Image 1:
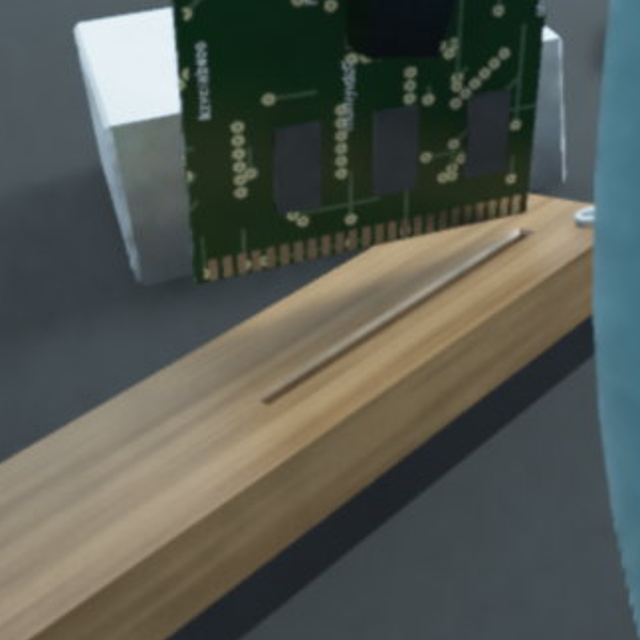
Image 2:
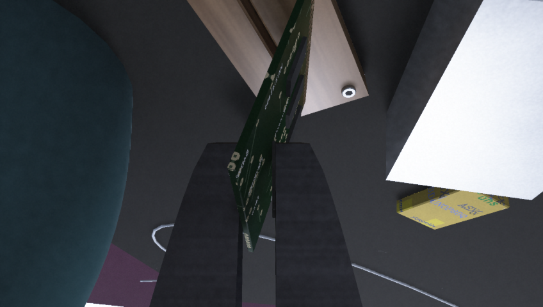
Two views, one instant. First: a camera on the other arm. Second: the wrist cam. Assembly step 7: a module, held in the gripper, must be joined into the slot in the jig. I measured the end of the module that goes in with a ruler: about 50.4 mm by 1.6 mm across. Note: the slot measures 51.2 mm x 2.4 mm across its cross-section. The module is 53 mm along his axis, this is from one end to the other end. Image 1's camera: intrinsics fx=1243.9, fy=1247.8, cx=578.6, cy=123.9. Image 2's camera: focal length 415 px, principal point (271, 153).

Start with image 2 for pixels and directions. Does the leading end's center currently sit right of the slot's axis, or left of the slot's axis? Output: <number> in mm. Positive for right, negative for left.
+11.9
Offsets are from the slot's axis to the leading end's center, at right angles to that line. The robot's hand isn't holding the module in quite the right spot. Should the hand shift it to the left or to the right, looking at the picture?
It should shift it to the left.
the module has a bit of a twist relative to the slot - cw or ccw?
cw
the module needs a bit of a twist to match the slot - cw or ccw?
ccw
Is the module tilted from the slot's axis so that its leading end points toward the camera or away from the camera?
toward
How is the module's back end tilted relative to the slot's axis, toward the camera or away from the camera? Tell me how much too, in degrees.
away, 6.4 deg
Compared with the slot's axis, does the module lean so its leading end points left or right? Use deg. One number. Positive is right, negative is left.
+18.8
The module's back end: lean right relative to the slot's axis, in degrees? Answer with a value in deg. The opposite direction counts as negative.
-18.8
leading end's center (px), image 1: (369, 244)
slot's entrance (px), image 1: (407, 306)
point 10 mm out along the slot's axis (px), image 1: (392, 242)
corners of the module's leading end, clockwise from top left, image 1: (197, 278), (518, 208), (522, 214), (200, 285)
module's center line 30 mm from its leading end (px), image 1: (371, 68)
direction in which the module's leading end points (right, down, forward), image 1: [-0.10, 0.84, 0.54]
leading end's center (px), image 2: (307, 46)
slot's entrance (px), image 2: (264, 35)
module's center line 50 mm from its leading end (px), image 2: (248, 207)
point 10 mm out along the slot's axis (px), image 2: (264, 58)
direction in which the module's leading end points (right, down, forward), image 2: [0.31, -0.84, 0.45]
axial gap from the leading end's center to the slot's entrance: 5.8 mm
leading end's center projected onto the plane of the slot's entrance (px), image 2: (306, 33)
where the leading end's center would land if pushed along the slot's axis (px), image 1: (377, 279)
